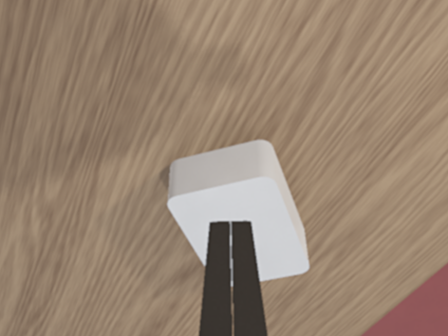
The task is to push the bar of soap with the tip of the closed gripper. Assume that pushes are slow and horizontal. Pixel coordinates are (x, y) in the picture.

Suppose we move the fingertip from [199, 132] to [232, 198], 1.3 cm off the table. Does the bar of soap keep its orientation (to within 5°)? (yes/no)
yes
